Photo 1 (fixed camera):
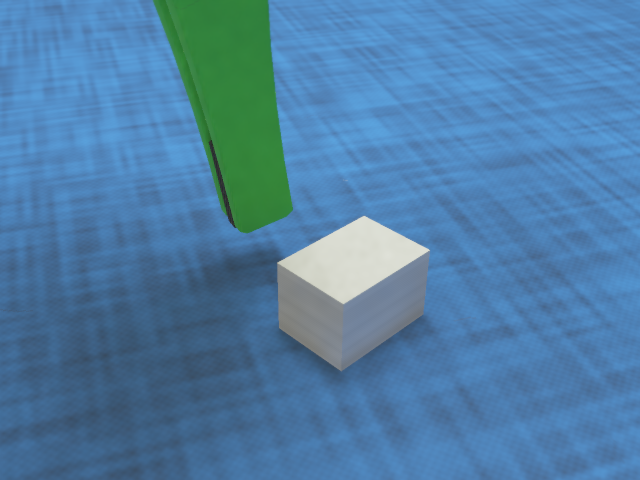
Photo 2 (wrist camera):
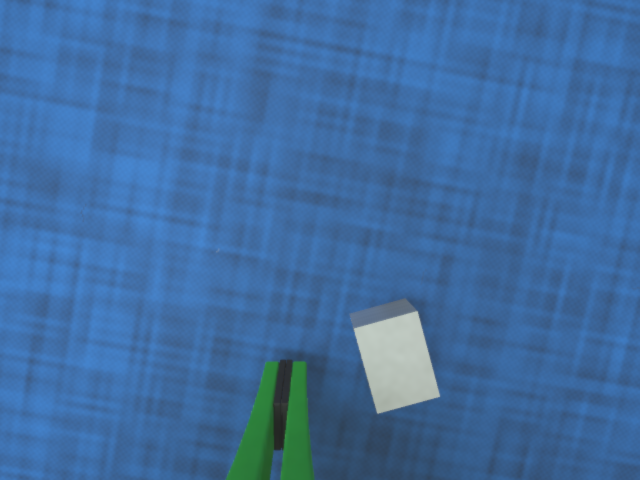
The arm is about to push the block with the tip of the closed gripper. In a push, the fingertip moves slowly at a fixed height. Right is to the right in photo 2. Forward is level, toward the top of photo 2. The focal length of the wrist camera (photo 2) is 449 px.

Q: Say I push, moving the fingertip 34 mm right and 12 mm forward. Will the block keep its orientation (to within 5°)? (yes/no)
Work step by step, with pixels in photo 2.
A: The push goes from (286, 379) to (381, 345).
In photo 2, it goes mostly right.
The center of mass is at (392, 352). Projected to the push's height, it's at (394, 356).
The push's line passes above the center of mass.
Pushing right, above the center of mass, turns it clockwise.
Answer: no

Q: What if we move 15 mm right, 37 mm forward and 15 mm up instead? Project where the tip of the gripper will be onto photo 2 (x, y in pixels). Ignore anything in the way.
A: (330, 287)
